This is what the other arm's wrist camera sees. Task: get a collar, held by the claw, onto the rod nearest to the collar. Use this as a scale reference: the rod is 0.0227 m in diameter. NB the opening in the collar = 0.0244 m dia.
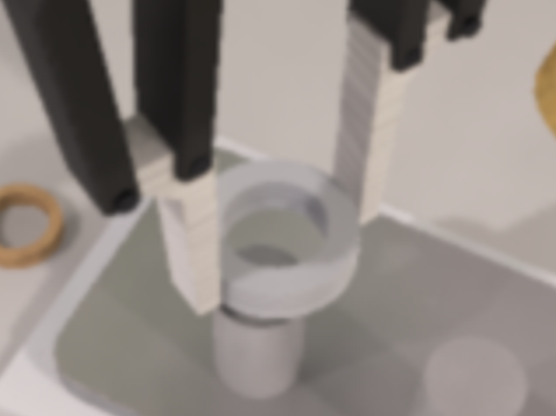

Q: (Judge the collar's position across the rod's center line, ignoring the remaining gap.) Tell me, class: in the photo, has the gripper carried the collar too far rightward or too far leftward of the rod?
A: It has carried it too far rightward.
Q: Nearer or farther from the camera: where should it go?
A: nearer
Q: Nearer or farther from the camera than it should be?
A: farther
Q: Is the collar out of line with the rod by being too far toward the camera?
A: No
